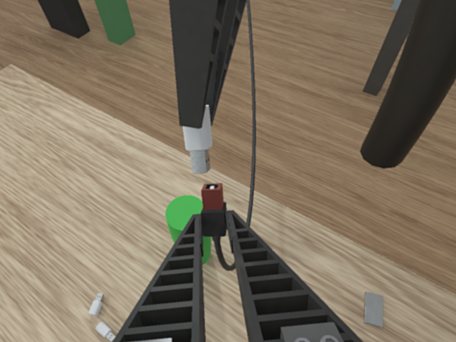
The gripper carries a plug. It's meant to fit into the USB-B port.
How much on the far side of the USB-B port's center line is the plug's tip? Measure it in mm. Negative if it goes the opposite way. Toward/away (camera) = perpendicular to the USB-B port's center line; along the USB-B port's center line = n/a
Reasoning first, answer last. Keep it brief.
Tip at (202, 171), USB-B port at (211, 186)
Gap along the axis ≈ 19.4 mm
Pushed straight in, it lands at (205, 205)
Its miss has a component of 18.6 px toward the camera
Scale that way ≈ 0.62 px/mm
Offset = 18.6 / 0.62 = 30.0 mm
Final answer: -30.0

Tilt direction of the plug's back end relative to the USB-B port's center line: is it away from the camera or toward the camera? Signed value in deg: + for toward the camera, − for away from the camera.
1
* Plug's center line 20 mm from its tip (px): (197, 131)
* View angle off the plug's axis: 72°
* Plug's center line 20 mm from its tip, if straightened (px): (198, 131)
